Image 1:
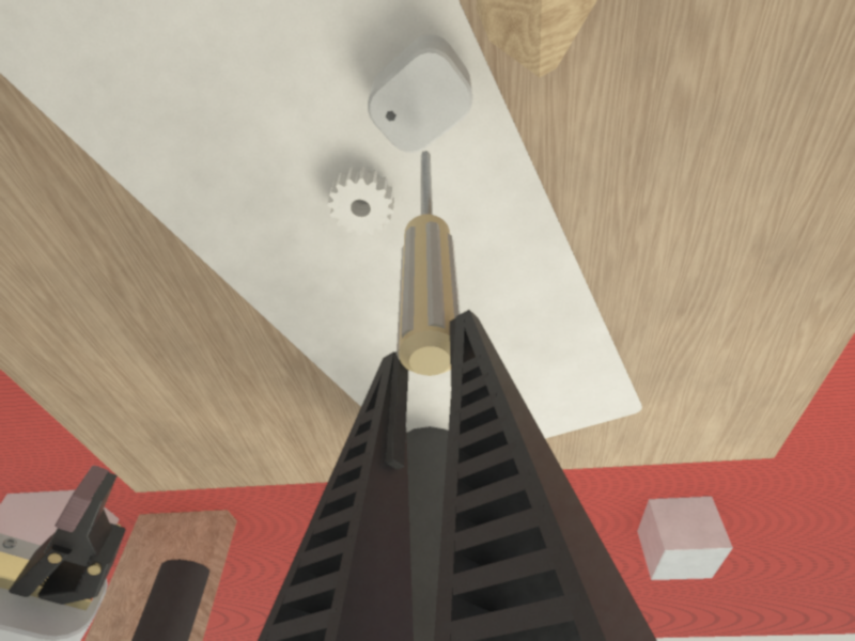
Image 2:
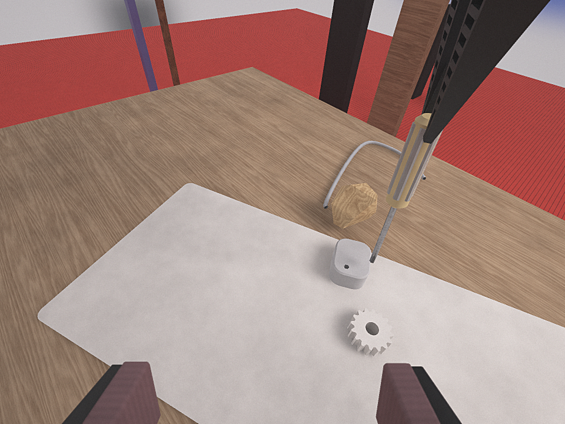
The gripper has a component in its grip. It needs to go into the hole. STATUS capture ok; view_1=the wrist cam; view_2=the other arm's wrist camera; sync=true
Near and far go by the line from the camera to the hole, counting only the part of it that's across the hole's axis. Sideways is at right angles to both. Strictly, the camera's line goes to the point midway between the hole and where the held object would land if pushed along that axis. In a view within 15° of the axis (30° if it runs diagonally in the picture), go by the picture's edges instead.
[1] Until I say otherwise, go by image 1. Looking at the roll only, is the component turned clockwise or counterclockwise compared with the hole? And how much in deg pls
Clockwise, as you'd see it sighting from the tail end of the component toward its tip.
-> 0°
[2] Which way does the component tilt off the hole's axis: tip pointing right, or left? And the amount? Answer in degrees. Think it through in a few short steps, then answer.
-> Tip at (425, 154)
50 mm back along its center line: (426, 202)
If it were straight, that would be at (423, 210)
The difference has a component of 2.1 px right
At about 2.39 px/mm, that's 2.1 / 2.39 = 0.9 mm
Its tail end leans asin(0.9 / 50) = 1° that way, so its tip points left
Answer: 1° left
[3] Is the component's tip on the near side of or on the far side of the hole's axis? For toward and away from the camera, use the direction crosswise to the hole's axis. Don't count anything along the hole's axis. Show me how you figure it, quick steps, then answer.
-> Image 1: tip at (425, 154), hole at (390, 116)
Image 2: tip at (371, 261), hole at (346, 266)
Let g be the gap along the axis, d the offset away from image 1's camera, and s the offset to the right in image 1
s ≈ 18.7 mm
In image 1 it looks 14.1 mm out along the axis: 0.39 g + 0.92 d - 0.08 s = 14.1
In image 2 it looks 14.5 mm out along the axis: 0.6 g - 0.46 d + 0.66 s = 14.5
Solving: g = 12.5 mm, d = 11.6 mm
Answer: far side
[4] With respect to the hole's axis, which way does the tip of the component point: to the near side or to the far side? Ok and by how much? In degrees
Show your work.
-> If it were straight, the component would be seen about 26° from end-on
It's seen about 22° from end-on
Its tail end leans 26 - 22 = 4° to the near side, so its tip points to the far side
Answer: 4° to the far side
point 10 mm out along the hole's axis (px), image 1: (389, 124)
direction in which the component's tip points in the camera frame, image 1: [-0.01, -0.64, 0.76]
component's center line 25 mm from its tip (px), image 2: (378, 244)
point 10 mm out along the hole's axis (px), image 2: (348, 260)
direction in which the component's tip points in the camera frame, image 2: [-0.04, 0.73, 0.68]
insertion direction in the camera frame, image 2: [-0.06, 0.68, 0.73]
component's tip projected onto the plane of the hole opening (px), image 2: (368, 268)
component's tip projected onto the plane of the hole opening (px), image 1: (425, 143)
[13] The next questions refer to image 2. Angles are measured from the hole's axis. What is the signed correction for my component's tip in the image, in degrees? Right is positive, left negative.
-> -3°
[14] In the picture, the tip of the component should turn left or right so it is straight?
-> left
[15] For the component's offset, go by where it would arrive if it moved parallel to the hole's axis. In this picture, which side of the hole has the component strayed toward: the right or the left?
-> It has strayed toward the right.
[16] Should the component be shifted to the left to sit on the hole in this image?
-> Yes
